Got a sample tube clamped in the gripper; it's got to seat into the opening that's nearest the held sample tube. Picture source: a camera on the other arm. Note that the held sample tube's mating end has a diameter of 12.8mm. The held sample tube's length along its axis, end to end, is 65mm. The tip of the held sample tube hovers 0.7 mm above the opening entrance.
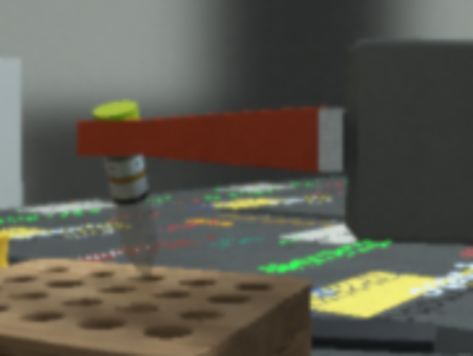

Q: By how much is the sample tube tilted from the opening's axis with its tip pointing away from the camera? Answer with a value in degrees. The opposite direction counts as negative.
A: 18
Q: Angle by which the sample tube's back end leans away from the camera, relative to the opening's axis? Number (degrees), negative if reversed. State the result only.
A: -18
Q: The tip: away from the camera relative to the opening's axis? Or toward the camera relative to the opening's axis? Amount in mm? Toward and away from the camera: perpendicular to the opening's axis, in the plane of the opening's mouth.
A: Can't tell exactly from this view: probably between 2.0 mm toward and 19.0 mm away. I'd look again from closer, or from another side.
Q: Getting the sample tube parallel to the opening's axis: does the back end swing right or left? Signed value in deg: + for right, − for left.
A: 9
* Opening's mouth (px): (145, 277)
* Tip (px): (146, 275)
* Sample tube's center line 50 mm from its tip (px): (121, 149)
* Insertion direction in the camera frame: [-0.01, 0.99, 0.11]
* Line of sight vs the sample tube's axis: 62°
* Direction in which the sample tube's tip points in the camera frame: [0.07, 0.90, 0.43]
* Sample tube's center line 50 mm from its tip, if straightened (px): (144, 139)
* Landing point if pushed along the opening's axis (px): (146, 277)
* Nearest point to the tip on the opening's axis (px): (145, 276)
